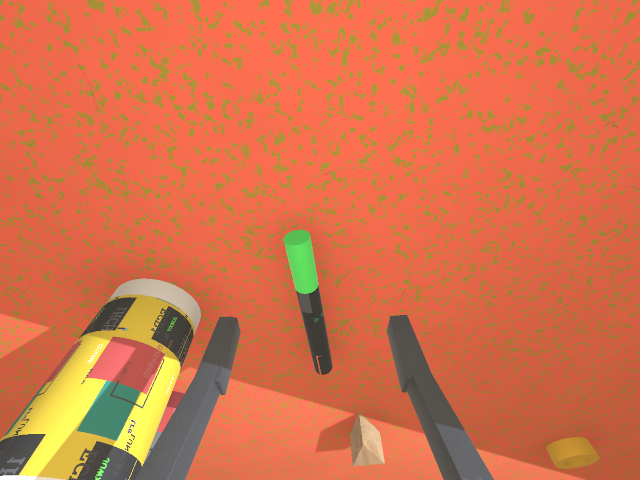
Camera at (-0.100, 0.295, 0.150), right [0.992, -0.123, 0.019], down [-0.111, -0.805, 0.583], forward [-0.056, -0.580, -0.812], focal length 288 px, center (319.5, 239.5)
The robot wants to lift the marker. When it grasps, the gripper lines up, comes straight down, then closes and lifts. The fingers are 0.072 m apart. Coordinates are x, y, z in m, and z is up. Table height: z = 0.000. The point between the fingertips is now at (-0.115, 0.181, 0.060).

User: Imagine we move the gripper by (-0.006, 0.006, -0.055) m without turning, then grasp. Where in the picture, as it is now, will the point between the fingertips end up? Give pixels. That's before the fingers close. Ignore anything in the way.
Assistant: (303, 247)

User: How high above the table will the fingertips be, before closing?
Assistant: 0.005 m

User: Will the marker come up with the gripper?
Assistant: Yes.

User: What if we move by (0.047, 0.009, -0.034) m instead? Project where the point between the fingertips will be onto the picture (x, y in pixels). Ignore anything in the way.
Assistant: (395, 254)

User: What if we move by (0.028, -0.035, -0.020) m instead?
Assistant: (367, 329)
